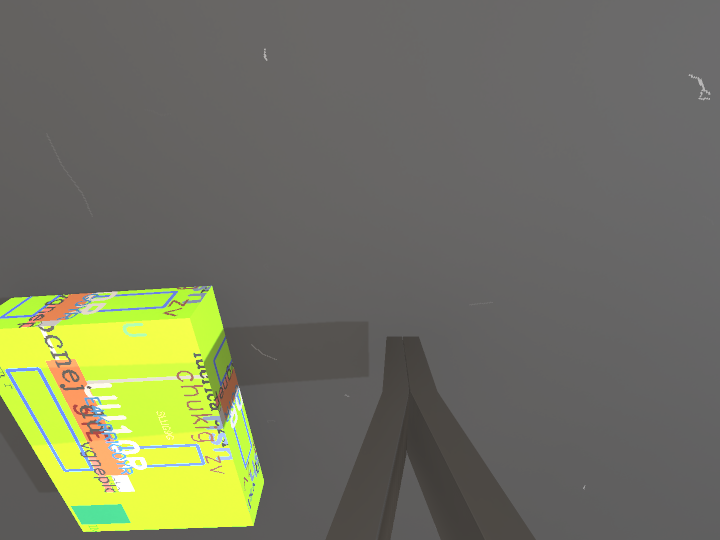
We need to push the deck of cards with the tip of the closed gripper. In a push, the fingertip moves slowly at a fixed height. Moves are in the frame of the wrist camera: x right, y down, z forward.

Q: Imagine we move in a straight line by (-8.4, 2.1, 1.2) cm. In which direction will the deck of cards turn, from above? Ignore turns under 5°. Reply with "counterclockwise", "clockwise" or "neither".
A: neither

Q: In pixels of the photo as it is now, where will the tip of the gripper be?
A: (143, 421)

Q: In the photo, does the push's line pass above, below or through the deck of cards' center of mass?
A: Through it

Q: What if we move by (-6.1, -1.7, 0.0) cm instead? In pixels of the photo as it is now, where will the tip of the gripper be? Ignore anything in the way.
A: (201, 310)
